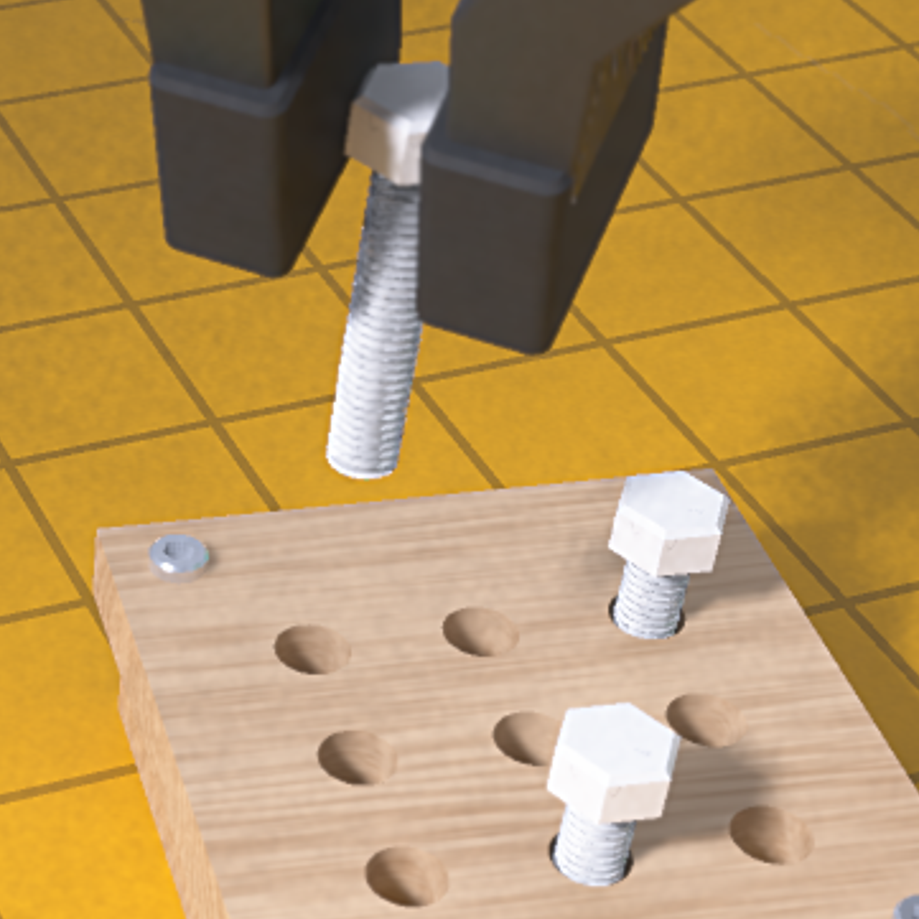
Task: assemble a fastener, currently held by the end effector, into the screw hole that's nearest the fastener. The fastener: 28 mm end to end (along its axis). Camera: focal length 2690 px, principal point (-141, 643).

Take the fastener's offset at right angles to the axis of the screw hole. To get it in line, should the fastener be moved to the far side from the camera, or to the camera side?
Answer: To the camera side, 1.0 mm.

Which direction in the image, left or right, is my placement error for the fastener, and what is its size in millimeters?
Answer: Left, 2.9 mm
